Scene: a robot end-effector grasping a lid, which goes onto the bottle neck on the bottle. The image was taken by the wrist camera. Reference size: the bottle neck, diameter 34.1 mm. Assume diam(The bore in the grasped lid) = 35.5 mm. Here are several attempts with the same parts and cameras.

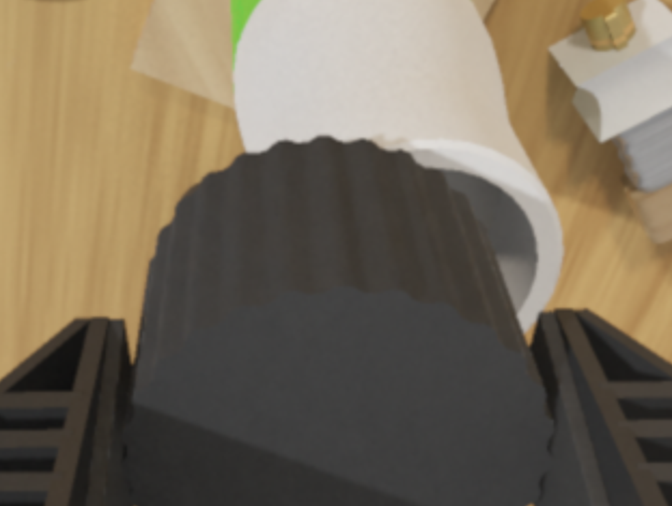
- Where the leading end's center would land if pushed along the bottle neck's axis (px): [317, 279]
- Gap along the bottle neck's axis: 3.2 mm

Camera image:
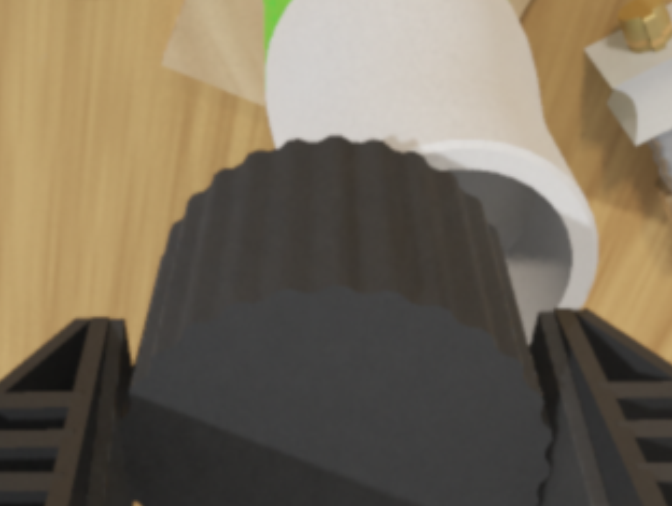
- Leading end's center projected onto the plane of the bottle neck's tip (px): [329, 285]
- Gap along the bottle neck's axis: 1.9 mm

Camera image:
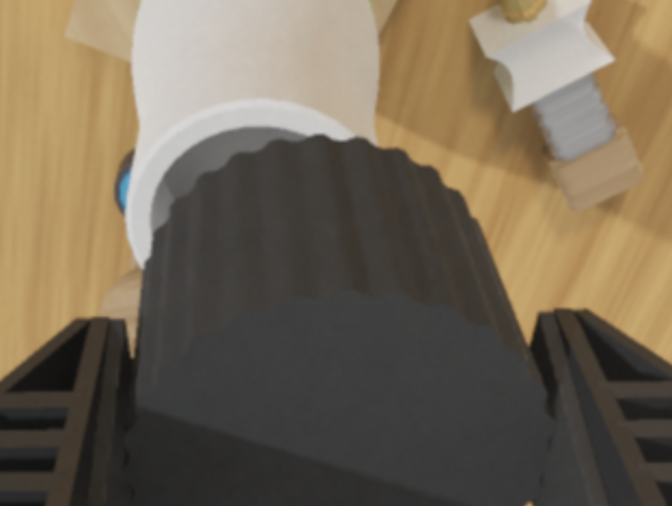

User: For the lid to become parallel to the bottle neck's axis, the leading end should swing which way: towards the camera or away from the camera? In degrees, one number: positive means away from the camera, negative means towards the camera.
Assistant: 0

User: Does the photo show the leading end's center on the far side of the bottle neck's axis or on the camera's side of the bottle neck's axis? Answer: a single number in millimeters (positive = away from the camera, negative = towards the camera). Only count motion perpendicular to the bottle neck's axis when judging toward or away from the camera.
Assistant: -0.3
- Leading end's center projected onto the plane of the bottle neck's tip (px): [308, 220]
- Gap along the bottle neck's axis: 16.2 mm

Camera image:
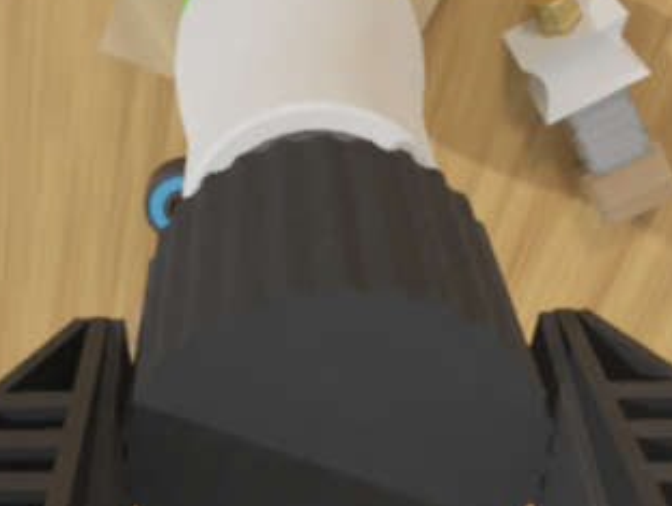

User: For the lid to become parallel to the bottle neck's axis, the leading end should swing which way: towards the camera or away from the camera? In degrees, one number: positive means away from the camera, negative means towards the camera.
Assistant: 0

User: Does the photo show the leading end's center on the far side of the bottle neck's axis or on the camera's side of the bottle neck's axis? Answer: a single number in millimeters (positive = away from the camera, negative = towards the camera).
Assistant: 0.0
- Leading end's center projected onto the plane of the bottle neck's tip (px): [313, 230]
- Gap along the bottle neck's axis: 14.6 mm

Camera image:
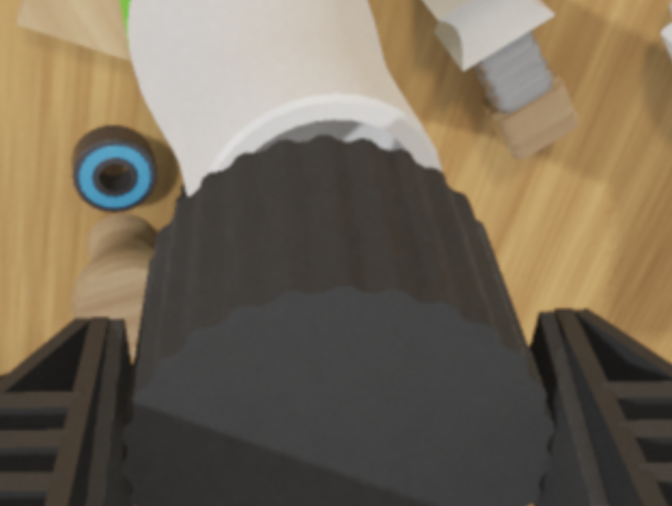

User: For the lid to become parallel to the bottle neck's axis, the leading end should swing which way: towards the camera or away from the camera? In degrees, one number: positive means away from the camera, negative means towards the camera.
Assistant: -7

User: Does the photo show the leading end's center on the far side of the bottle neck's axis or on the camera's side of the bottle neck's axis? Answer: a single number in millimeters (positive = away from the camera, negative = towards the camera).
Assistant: -5.0
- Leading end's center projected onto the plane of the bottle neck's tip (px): [283, 195]
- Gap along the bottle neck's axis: 21.6 mm
